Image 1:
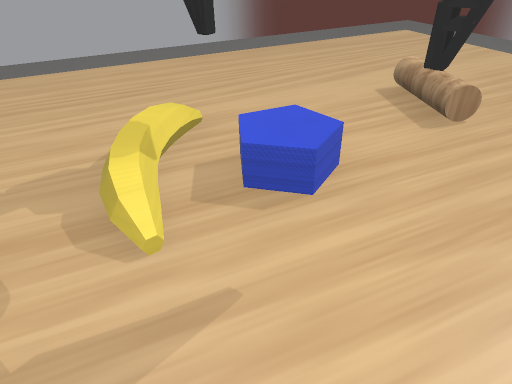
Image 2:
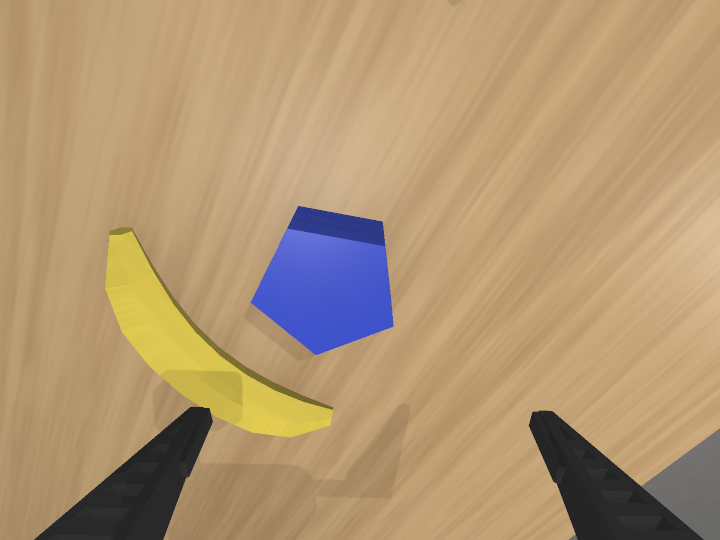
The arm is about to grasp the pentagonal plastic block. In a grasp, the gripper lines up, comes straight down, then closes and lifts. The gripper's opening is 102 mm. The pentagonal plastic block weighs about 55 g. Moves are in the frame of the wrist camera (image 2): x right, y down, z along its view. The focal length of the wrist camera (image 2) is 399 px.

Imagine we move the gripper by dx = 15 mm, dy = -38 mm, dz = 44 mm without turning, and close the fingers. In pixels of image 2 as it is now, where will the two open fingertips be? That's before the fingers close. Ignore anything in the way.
(285, 289) and (522, 291)

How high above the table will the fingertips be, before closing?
15 mm

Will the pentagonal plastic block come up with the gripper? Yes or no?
No

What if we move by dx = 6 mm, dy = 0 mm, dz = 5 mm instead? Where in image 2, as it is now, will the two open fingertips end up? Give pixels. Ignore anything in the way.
(233, 408) and (540, 412)

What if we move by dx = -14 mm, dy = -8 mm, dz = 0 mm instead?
(168, 389) and (485, 393)

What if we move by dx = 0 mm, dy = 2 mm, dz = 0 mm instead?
(211, 419) and (529, 423)

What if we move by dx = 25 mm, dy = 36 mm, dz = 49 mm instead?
(307, 455) and (538, 458)
